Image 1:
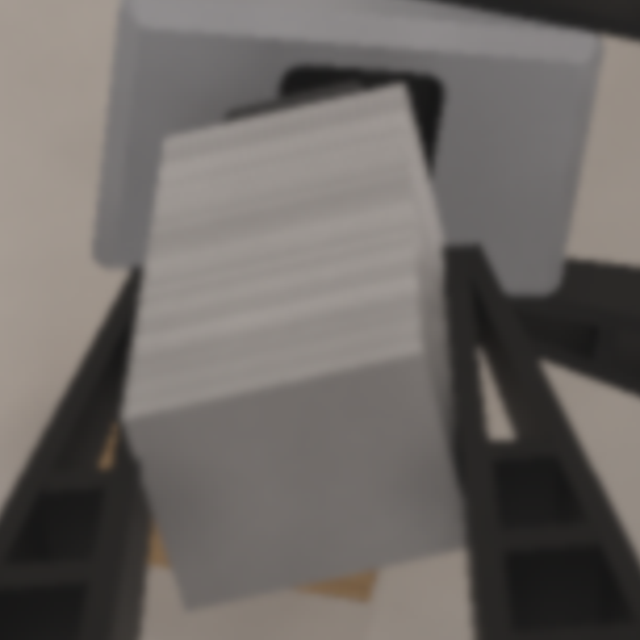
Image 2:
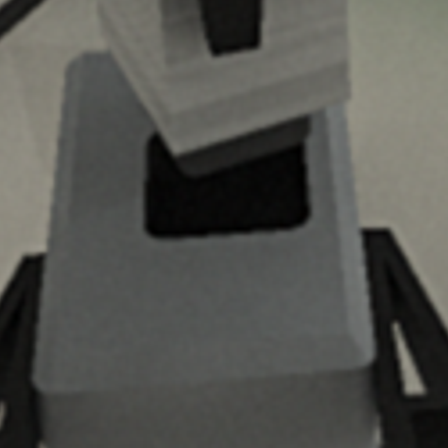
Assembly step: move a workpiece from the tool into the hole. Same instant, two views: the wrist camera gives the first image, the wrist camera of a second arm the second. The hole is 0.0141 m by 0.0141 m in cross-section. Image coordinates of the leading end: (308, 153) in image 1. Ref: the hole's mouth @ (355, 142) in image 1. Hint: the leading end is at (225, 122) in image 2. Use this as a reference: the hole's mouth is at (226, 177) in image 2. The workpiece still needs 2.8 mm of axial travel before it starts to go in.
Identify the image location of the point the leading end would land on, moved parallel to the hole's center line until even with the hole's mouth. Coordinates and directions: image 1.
(307, 136)
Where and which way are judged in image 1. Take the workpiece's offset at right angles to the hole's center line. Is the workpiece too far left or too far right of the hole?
left
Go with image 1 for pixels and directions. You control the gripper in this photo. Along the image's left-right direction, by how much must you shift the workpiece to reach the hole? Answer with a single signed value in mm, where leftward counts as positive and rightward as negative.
-4.1 mm
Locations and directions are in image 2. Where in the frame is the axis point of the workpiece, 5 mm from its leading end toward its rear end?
(222, 77)
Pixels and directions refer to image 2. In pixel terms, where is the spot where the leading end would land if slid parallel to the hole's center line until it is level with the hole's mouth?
(227, 145)
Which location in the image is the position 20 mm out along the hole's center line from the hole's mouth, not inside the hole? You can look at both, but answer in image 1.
(370, 275)
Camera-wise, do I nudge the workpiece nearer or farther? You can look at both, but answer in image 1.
farther
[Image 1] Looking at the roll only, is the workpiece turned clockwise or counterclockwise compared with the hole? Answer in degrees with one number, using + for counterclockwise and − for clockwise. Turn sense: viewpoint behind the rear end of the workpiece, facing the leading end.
21
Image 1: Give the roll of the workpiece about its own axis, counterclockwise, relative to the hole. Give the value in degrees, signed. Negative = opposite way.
21
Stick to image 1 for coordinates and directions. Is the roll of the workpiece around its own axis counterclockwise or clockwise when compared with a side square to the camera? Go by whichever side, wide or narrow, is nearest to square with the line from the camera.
Counterclockwise
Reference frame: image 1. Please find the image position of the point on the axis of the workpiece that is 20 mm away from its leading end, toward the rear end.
(305, 290)
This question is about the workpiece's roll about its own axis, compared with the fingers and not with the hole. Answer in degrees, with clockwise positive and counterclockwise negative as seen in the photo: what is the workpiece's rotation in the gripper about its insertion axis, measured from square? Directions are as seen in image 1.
-10°
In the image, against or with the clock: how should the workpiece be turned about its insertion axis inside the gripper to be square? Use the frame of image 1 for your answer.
with the clock
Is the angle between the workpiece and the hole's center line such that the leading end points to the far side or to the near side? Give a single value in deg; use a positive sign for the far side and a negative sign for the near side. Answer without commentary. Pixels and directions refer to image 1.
0
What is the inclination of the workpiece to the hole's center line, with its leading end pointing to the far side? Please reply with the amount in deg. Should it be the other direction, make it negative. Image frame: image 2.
-3
